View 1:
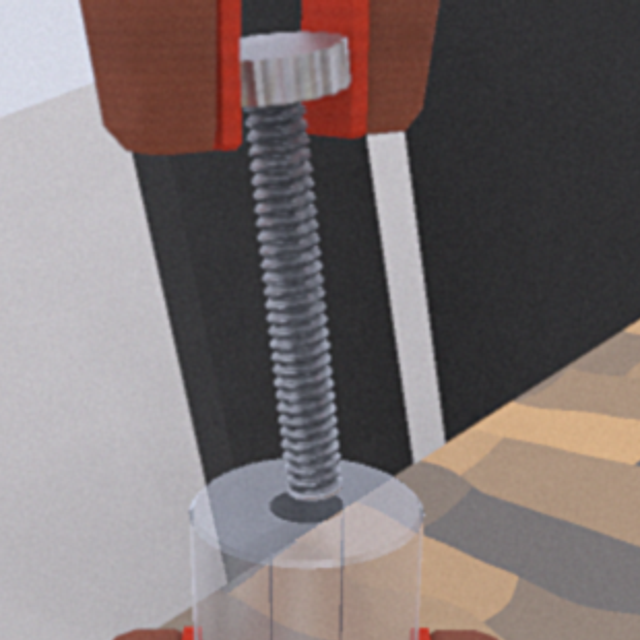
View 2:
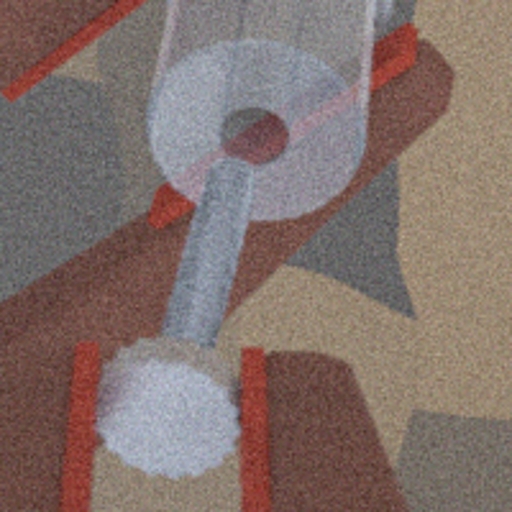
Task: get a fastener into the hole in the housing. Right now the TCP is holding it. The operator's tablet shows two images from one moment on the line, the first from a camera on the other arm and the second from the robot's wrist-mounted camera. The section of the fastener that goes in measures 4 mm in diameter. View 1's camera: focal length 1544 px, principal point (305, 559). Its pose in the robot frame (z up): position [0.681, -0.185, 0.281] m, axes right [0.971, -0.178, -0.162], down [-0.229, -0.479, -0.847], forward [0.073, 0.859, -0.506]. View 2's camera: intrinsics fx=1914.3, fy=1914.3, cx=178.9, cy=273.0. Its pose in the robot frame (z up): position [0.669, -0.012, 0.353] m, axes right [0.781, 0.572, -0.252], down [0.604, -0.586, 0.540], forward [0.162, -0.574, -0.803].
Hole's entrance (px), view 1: (306, 505)
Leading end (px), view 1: (315, 489)
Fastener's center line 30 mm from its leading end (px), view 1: (269, 49)
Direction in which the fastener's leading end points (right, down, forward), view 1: [0.10, 0.88, 0.46]
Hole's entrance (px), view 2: (254, 136)
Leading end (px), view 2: (232, 177)
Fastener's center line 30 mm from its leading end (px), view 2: (166, 418)
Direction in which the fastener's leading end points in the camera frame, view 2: [0.16, -0.55, 0.82]
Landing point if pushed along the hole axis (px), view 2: (235, 158)
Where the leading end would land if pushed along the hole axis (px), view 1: (314, 522)

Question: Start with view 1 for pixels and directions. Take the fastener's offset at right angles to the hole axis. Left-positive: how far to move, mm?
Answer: 0.6 mm

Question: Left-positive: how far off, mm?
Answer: -0.6 mm

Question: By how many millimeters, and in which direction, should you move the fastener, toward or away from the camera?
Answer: 2.5 mm away from the camera

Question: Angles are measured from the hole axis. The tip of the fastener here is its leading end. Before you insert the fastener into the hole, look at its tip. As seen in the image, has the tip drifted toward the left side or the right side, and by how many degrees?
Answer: The right side, 6 degrees

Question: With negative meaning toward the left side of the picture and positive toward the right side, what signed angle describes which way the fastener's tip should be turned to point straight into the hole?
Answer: -6°

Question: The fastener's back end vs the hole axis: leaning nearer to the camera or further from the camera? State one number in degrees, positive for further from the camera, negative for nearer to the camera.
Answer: 2

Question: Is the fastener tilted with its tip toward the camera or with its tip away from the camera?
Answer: It's tilted 2° with its tip toward the camera.
